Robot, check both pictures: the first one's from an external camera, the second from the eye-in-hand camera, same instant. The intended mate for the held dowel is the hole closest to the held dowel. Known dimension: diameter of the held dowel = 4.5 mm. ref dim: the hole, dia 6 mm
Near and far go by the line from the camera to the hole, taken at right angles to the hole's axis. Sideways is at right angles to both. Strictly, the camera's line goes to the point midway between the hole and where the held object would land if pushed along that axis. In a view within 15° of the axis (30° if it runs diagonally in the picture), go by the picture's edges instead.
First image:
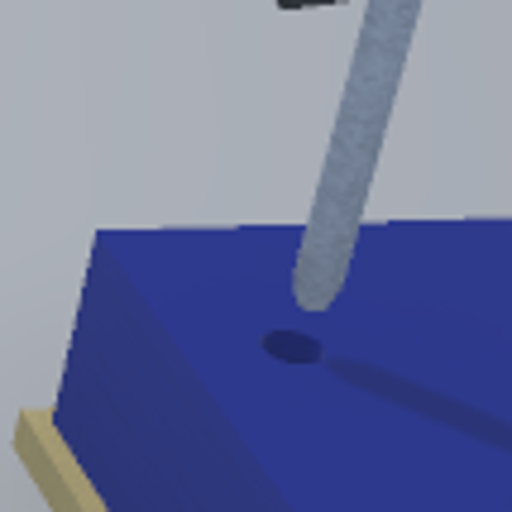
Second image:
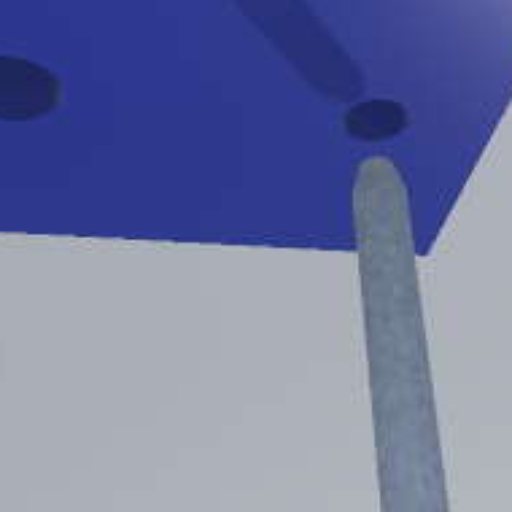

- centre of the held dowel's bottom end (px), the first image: (311, 303)
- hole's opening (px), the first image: (293, 347)
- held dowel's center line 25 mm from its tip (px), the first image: (375, 73)
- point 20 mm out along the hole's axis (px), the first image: (342, 166)
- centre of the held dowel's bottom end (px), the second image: (376, 166)
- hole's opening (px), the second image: (375, 120)
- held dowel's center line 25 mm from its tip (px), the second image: (410, 472)
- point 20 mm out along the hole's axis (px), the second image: (400, 334)
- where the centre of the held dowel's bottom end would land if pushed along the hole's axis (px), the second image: (370, 118)
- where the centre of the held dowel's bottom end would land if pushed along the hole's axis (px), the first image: (299, 348)
